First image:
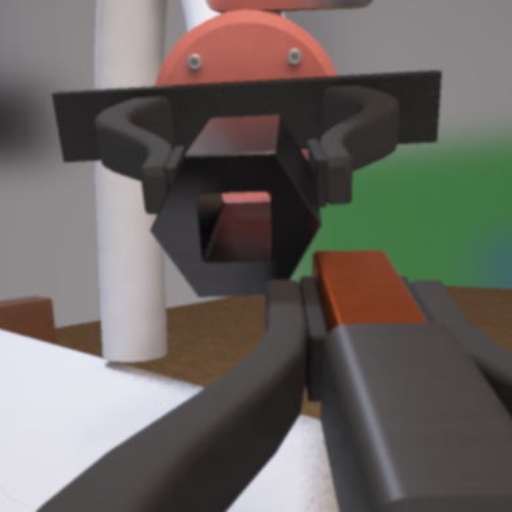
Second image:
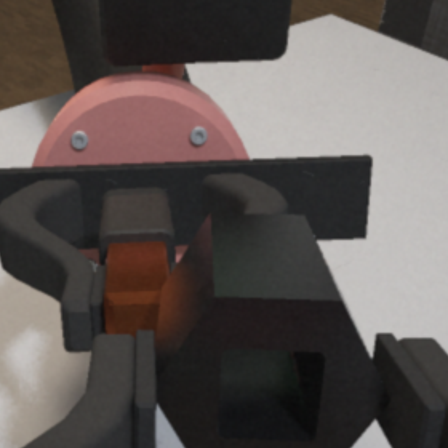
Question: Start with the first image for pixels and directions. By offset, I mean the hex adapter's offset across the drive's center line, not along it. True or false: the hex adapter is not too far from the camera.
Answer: True
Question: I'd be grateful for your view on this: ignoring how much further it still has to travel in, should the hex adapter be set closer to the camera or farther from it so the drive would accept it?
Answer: farther
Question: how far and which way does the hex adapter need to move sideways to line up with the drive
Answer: 17.4 mm right
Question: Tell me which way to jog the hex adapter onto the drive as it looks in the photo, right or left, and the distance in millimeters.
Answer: Right, 17.4 millimeters
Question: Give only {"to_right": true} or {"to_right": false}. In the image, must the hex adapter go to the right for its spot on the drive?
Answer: {"to_right": true}
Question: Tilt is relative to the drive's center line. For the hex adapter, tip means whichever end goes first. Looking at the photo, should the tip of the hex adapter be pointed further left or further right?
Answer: It should be pointed further right.
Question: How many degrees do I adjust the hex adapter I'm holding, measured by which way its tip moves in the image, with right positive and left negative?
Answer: 5°
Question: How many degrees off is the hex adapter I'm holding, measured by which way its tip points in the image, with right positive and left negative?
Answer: -5°
